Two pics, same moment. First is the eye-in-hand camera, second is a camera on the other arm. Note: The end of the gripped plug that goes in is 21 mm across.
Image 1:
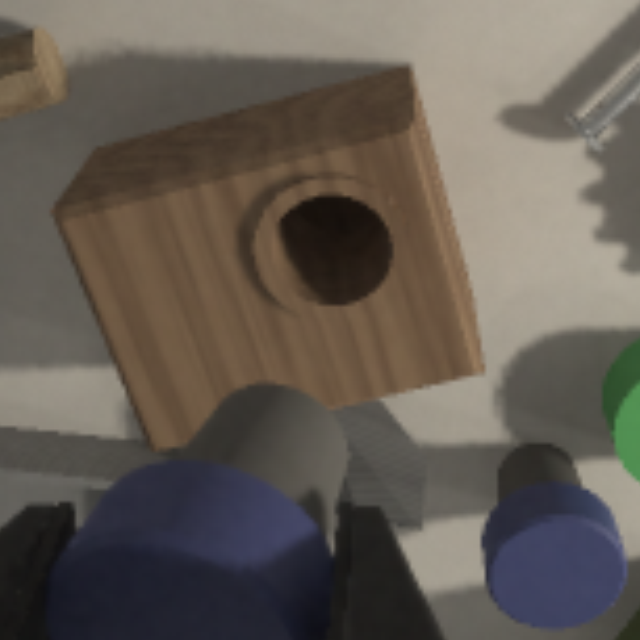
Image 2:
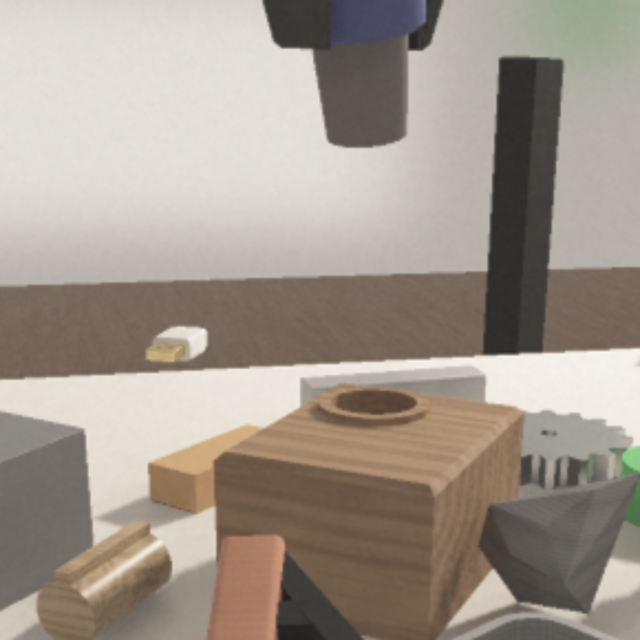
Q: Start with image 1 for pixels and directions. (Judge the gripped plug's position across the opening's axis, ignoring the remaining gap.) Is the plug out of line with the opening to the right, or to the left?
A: left

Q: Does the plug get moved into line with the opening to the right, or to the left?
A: right

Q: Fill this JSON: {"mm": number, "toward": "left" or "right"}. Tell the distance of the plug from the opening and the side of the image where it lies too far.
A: {"mm": 4.1, "toward": "left"}

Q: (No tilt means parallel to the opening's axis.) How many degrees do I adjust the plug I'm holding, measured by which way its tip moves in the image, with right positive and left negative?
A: -12°

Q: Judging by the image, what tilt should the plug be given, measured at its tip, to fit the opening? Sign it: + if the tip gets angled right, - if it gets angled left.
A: -12°

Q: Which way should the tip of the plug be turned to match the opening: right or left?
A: Left

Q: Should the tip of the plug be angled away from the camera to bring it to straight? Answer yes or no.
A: yes

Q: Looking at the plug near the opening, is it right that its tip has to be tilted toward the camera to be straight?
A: No

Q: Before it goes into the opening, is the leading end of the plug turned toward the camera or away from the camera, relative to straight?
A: toward
